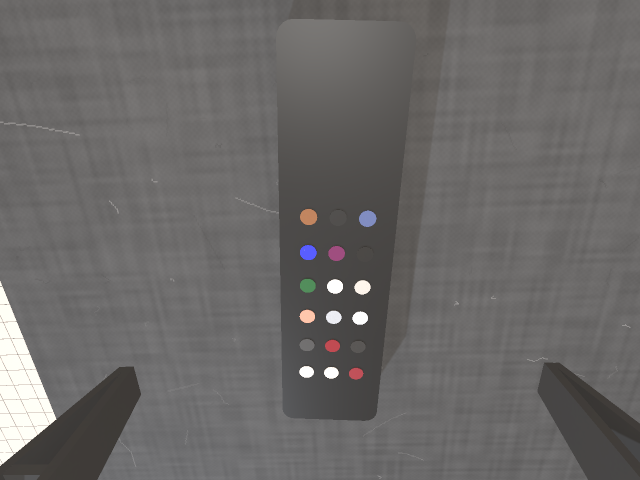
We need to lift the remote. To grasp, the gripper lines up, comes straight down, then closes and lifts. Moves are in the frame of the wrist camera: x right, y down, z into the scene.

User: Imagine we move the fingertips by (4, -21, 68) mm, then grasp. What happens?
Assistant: The fingers miss it, and close on air.

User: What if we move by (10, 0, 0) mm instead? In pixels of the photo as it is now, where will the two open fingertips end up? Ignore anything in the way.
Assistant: (180, 380) and (585, 377)
